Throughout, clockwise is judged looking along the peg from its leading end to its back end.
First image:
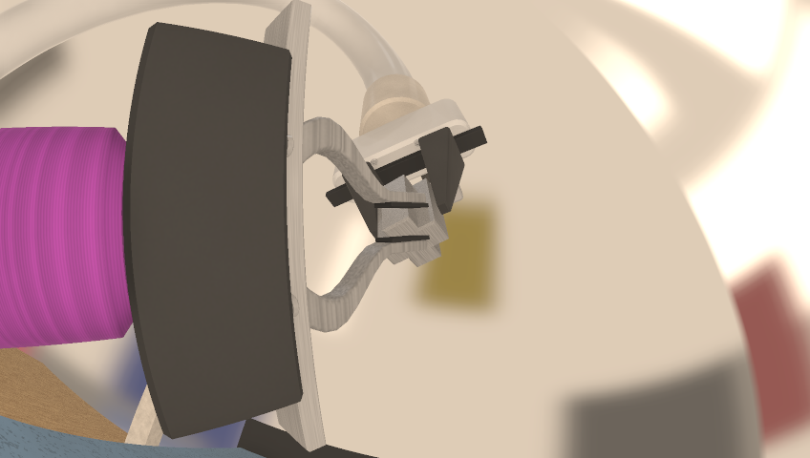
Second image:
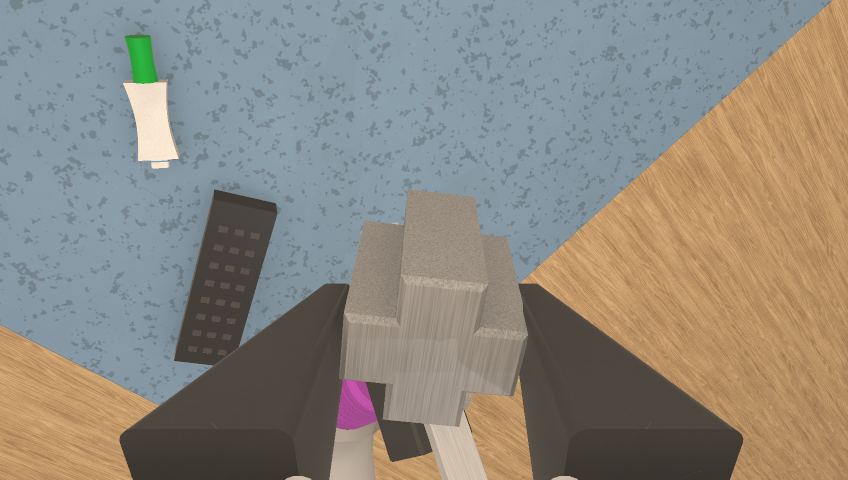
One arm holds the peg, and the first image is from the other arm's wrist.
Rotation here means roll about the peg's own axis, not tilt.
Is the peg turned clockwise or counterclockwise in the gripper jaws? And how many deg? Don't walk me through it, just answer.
Counterclockwise, 7°
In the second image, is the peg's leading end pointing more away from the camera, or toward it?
Away
